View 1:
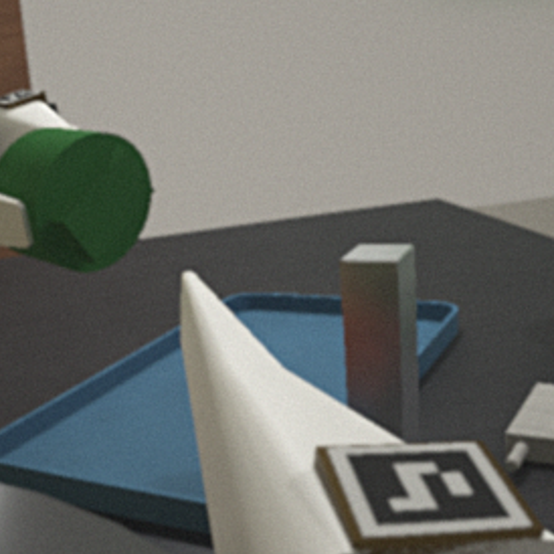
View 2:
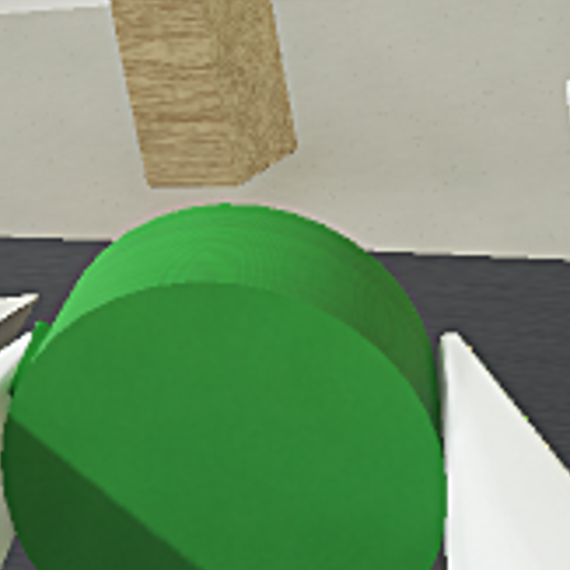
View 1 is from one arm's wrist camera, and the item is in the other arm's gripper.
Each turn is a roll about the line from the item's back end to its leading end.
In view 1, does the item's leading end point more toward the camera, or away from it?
Toward
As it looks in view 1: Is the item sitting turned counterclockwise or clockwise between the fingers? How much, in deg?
Counterclockwise, 26°
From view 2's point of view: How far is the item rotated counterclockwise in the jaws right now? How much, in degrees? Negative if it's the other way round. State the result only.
-26
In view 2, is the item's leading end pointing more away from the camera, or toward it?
Away
